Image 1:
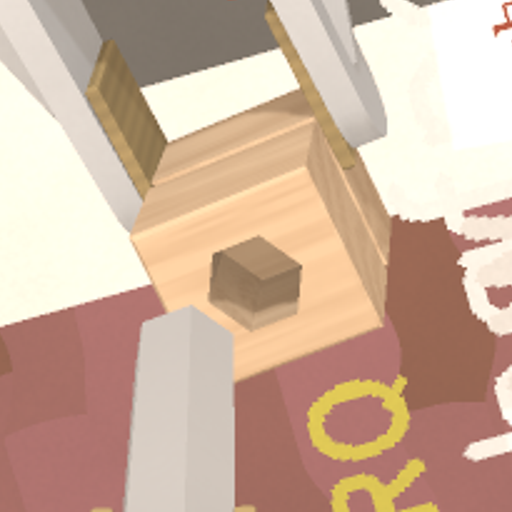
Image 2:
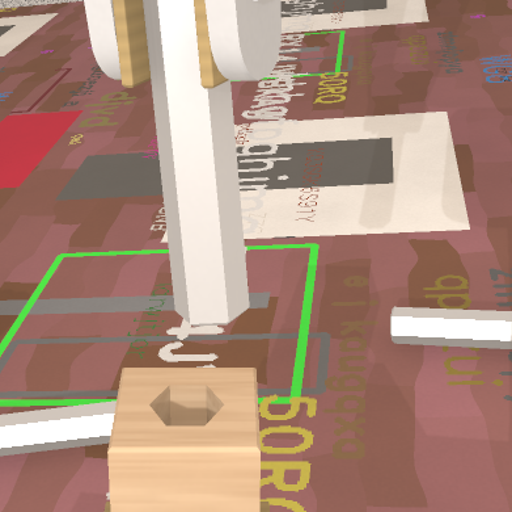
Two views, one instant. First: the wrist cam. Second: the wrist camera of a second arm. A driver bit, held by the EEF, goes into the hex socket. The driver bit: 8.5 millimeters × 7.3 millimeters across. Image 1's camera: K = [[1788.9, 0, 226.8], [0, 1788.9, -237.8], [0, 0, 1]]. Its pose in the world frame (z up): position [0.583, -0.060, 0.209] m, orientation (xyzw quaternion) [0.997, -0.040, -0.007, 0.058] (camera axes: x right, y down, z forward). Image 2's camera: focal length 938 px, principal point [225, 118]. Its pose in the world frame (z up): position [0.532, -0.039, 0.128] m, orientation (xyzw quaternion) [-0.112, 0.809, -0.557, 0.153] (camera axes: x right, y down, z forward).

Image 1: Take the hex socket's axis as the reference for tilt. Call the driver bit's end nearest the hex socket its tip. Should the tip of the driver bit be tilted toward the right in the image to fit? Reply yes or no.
yes

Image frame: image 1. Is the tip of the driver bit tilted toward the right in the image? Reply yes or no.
no

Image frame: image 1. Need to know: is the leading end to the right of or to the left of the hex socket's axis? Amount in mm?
left, 4.3 mm

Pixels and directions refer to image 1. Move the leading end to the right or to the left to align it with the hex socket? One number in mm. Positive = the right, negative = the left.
4.3

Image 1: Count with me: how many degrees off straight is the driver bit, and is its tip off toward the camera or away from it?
1.8 degrees, toward the camera.

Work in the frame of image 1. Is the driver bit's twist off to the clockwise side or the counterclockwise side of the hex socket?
clockwise

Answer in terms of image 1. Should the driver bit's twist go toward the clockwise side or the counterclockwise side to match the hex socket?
counterclockwise
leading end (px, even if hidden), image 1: [184, 348]
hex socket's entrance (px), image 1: [254, 283]
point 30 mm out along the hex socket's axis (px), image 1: [210, 473]
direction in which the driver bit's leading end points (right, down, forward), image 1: [0.00, -0.23, 0.97]
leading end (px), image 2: [212, 312]
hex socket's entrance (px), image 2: [186, 404]
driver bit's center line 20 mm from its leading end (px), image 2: [196, 142]
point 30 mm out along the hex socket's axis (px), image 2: [183, 175]
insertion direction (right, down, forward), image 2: [0.00, 0.94, 0.34]
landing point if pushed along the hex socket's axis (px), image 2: [213, 419]
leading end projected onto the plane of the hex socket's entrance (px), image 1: [208, 268]

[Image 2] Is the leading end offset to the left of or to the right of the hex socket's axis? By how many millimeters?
right, 3.1 mm

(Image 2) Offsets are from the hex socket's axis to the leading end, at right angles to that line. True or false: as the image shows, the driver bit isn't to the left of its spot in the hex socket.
True
